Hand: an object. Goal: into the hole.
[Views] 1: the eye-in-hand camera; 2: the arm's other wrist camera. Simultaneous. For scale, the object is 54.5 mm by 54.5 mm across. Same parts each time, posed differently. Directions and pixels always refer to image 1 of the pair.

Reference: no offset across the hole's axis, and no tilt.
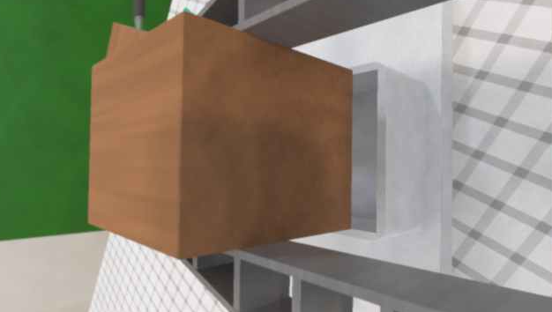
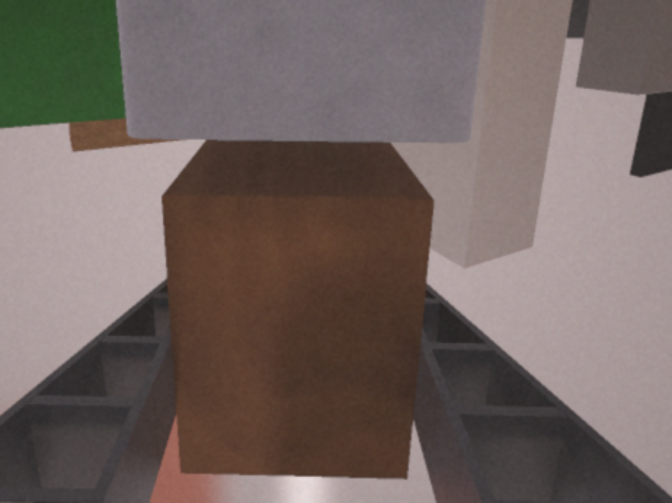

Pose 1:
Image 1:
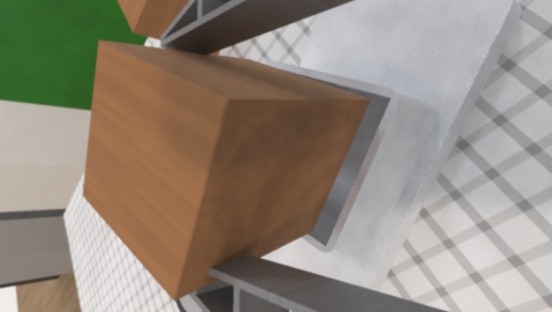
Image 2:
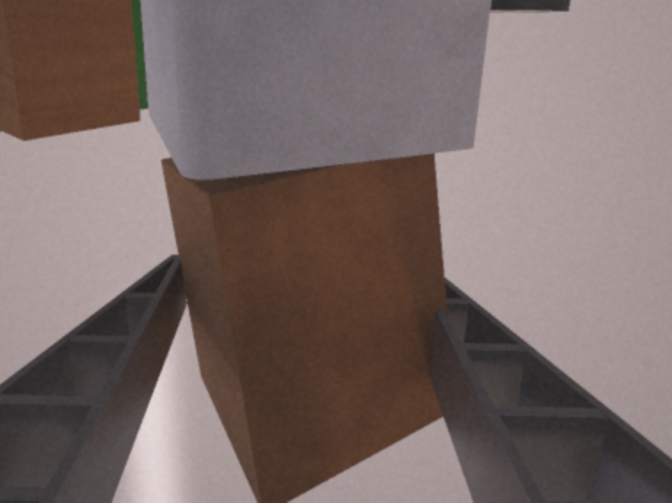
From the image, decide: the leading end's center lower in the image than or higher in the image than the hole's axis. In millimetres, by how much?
Higher, 2.3 mm
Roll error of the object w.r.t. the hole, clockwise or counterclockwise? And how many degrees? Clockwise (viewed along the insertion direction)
Clockwise, 3°
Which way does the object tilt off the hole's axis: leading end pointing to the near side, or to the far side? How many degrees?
Far side, 6°
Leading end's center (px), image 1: (280, 141)
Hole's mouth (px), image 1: (293, 147)

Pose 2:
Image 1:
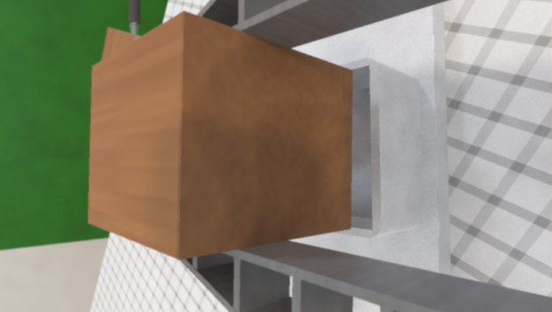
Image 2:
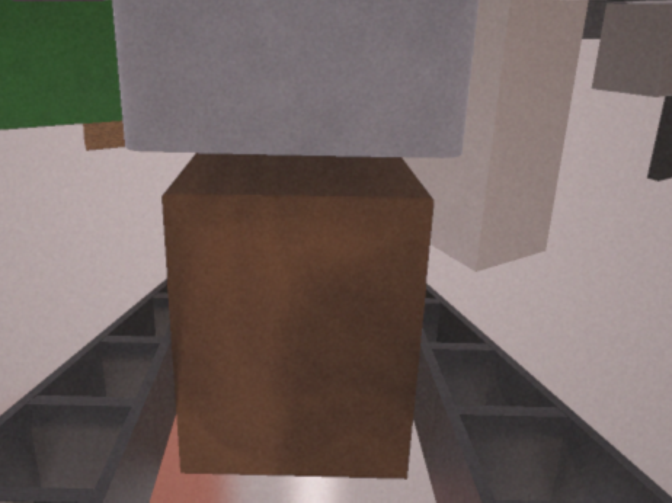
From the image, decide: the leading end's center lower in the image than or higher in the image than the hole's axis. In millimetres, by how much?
Lower, 0.5 mm
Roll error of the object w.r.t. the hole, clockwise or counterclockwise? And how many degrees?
Clockwise, 2°
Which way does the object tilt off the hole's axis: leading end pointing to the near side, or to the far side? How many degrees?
0°
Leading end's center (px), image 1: (287, 151)
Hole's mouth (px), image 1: (300, 151)

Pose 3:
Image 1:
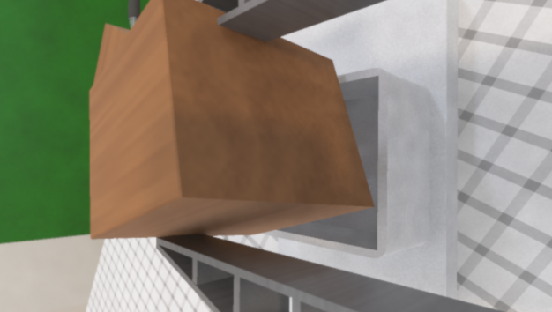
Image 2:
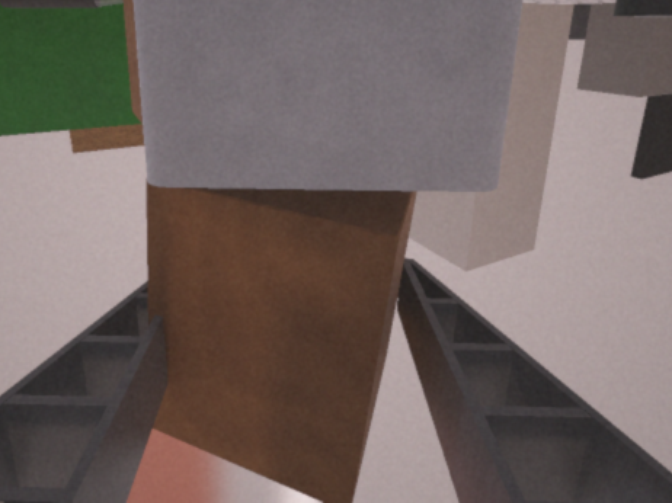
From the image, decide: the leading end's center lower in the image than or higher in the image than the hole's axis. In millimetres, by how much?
Higher, 2.6 mm
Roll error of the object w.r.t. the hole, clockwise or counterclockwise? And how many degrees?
Counterclockwise, 19°
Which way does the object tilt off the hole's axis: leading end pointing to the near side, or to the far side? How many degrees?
Near side, 3°
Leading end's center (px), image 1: (290, 155)
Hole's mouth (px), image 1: (302, 162)
